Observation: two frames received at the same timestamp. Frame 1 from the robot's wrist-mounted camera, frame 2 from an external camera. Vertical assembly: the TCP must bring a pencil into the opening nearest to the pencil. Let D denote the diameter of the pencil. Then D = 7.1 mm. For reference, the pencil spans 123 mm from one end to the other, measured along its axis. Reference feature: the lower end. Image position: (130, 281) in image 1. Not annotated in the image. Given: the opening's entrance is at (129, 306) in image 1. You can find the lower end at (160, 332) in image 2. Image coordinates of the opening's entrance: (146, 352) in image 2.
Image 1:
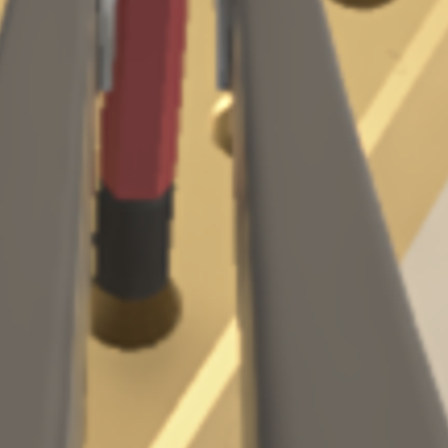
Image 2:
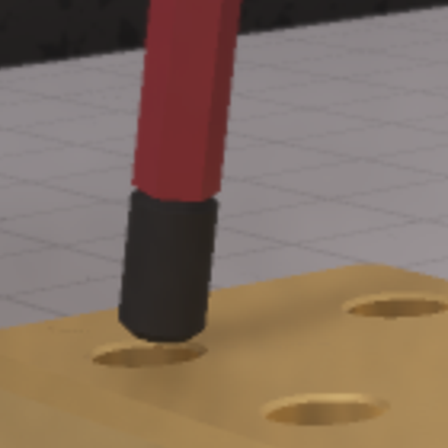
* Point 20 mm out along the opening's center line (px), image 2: (134, 109)

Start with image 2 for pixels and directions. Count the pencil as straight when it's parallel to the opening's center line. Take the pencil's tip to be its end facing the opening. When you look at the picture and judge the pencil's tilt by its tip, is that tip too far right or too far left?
The tip is too far left.

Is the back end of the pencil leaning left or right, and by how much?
Right, 8°
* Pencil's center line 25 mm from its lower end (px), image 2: (191, 36)
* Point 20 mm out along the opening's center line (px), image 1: (128, 163)
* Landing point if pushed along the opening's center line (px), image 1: (130, 293)
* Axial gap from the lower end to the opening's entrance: 2 mm

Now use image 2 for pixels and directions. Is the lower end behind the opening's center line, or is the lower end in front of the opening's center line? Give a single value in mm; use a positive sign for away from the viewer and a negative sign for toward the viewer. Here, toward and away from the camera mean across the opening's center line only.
-1

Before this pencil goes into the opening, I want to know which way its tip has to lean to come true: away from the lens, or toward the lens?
Toward the lens
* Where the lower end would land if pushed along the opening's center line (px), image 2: (161, 354)
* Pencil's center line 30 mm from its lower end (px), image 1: (146, 12)
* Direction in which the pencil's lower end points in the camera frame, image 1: [-0.06, 0.90, 0.44]

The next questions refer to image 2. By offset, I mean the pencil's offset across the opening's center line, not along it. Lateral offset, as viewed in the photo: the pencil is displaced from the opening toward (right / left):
Right

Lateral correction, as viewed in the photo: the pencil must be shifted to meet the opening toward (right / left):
Left
